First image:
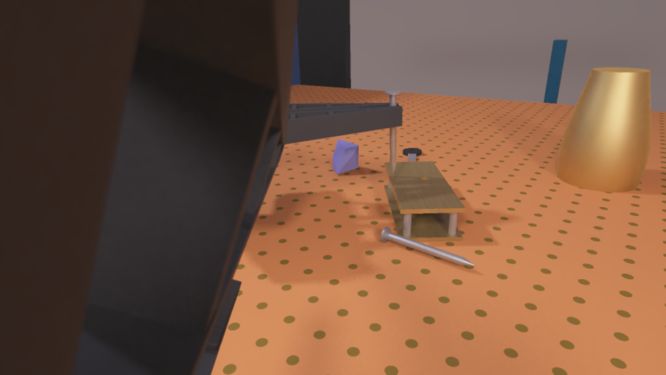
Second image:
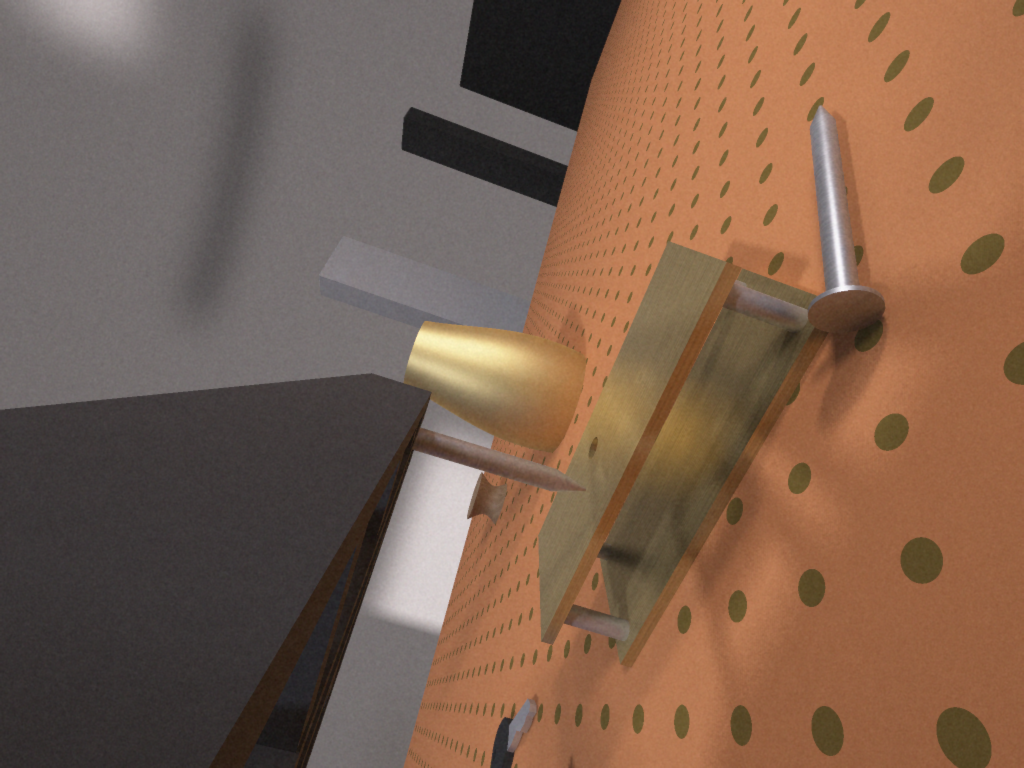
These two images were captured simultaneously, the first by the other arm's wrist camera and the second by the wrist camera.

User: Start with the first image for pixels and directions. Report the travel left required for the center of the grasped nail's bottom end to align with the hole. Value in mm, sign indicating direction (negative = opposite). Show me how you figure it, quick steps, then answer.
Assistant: Tip at [393, 173], hole at [425, 178]
Gap along the axis ≈ 5.3 mm
Pushed straight in, it lands at [392, 179]
Its miss has a component of 32.1 px left
Scale that way ≈ 1.34 px/mm
Offset = 32.1 / 1.34 = 24.0 mm
Answer: -24.0
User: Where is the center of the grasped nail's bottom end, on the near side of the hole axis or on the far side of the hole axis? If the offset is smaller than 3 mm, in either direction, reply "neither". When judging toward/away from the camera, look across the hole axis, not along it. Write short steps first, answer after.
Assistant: The first image: tip at [393, 173], hole at [425, 178]
The second image: tip at [585, 489], hole at [593, 448]
Let g be the gap along the axis, d the offset away from the first image's camera, and s the offset to the right in the first image
s ≈ -24.0 mm
In the first image it looks 2.8 mm out along the axis: 0.94 g + 0.35 d + 0.01 s = 2.8
In the second image it looks 9.1 mm across the axis (down is positive): 0.83 d - 0.56 s = 9.1
Solving: g = 5.2 mm, d = -5.2 mm
Answer: near side
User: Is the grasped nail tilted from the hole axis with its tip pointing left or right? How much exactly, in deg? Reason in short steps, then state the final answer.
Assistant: Tip at [393, 173]
50 mm back along its center line: [392, 106]
If it were straight, that would be at [394, 106]
The difference has a component of 1.9 px left
At about 1.43 px/mm, that's 1.9 / 1.43 = 1.3 mm
Its tail end leans asin(1.3 / 50) = 1° that way, so its tip points right
Answer: right, 1°
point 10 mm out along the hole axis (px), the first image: [425, 166]
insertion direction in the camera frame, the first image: [0.03, 0.93, 0.37]
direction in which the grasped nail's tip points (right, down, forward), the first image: [0.06, 0.93, 0.37]
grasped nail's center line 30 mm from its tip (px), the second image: [452, 449]
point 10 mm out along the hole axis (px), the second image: [557, 436]
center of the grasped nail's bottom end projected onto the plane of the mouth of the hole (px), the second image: [608, 497]
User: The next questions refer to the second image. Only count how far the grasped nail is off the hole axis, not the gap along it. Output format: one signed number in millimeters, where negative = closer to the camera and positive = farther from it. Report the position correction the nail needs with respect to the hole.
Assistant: 22.5
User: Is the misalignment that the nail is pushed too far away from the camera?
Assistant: No
